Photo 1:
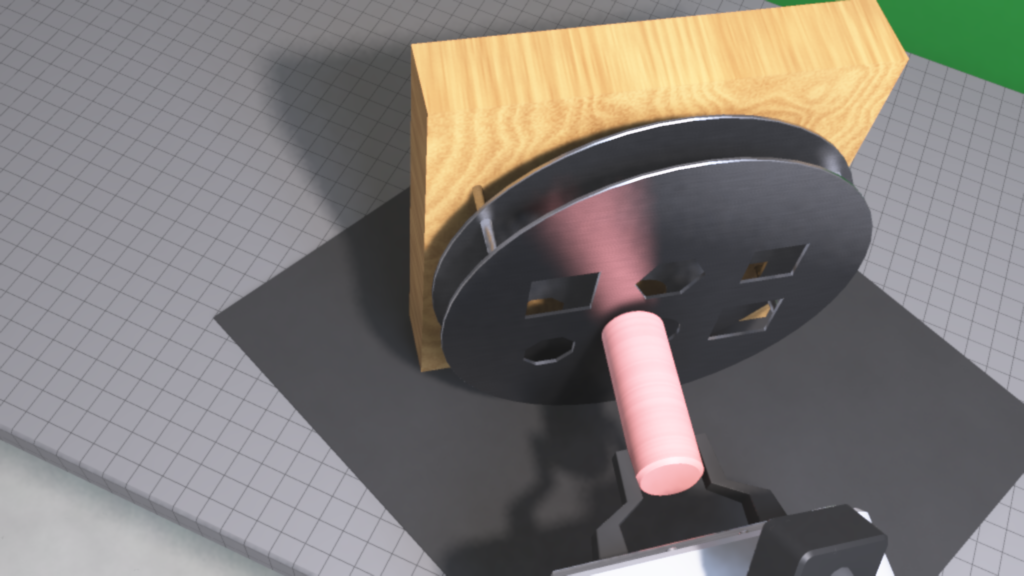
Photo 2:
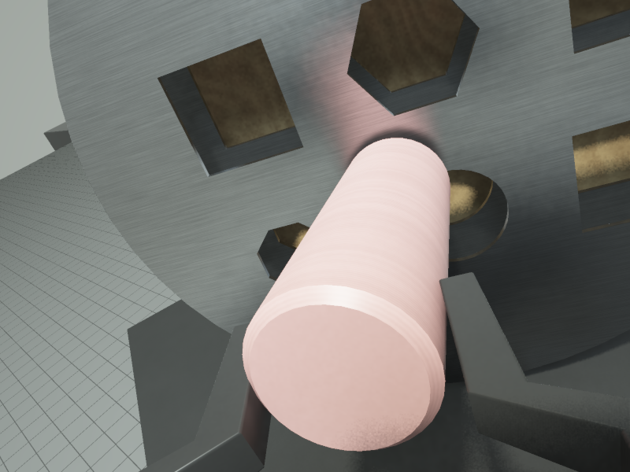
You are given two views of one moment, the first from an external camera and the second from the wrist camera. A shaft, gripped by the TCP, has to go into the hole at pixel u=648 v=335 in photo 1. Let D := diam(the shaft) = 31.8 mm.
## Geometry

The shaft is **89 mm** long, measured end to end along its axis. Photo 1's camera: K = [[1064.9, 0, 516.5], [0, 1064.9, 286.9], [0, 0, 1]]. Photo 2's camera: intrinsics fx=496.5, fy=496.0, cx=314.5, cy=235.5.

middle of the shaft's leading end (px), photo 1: [631, 328]
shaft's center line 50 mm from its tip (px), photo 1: [652, 409]
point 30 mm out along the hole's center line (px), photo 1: [665, 385]
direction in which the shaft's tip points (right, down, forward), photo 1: [-0.13, -0.75, 0.65]
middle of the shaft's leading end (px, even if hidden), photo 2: [396, 187]
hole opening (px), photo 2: [453, 218]
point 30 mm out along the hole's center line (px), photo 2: [468, 272]
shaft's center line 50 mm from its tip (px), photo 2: [373, 263]
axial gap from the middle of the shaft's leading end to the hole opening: 4.0 mm
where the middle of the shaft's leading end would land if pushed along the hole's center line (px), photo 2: [396, 181]
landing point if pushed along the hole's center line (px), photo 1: [629, 321]
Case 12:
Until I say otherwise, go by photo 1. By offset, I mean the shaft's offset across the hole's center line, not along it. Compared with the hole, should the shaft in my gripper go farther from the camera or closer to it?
It should go farther from the camera.
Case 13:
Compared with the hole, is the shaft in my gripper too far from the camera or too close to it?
It's too close to the camera.
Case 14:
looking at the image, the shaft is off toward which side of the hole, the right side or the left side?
the left side
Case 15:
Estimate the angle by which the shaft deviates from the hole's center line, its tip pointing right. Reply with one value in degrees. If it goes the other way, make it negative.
3
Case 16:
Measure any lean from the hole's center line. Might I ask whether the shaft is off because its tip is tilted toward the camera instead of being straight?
No
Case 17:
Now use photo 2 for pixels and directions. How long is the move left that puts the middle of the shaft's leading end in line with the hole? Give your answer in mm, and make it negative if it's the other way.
-15.2
